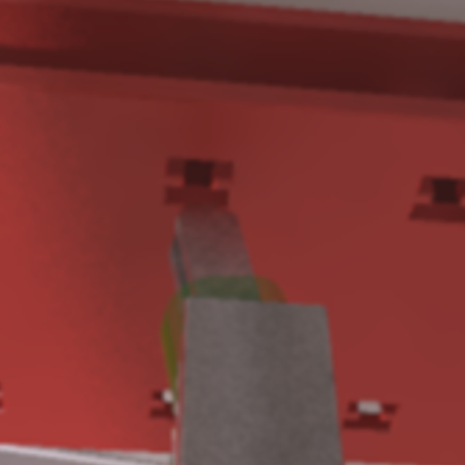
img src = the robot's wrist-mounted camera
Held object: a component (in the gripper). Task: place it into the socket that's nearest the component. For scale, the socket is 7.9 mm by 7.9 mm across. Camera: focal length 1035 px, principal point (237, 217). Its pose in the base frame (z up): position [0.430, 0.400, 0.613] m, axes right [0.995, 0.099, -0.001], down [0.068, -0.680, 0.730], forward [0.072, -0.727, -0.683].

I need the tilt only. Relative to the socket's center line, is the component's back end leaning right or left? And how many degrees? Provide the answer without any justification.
11° right
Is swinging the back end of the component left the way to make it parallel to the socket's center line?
yes
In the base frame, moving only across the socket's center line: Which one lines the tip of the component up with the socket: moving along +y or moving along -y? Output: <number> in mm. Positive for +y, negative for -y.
0.0
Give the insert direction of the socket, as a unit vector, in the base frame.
[0.00, 0.00, -1.00]
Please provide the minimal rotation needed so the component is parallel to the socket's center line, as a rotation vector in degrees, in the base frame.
[3, -11, 0]
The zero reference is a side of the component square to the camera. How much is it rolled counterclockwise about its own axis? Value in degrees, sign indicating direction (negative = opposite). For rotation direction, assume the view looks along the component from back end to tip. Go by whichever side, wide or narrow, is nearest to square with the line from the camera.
-20
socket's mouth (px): (198, 184)
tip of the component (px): (197, 214)
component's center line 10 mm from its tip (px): (212, 277)
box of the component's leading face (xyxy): [180, 204, 214, 225]
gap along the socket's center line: 5.1 mm
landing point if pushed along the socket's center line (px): (198, 184)
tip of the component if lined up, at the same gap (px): (197, 214)
